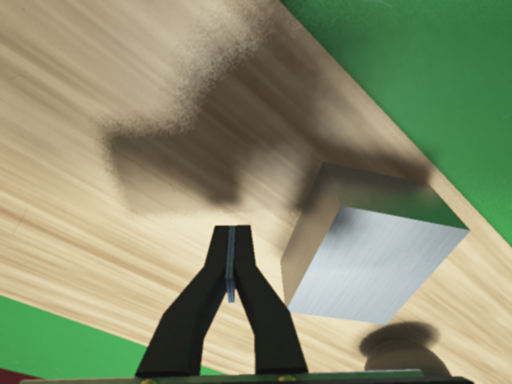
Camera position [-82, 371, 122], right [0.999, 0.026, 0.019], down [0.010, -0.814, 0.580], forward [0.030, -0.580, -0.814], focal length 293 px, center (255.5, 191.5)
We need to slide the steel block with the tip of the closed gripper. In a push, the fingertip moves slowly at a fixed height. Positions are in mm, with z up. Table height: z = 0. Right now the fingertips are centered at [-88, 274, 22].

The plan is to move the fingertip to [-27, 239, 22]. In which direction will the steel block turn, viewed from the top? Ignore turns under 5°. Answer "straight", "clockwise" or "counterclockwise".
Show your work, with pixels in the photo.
The push goes from [233, 237] to [346, 285].
In the photo, it goes mostly right.
The center of mass is at [356, 249]. Projected to the push's height, it's at [359, 256].
The push's line passes below the center of mass.
Pushing right, below the center of mass, turns it counterclockwise.
Answer: counterclockwise
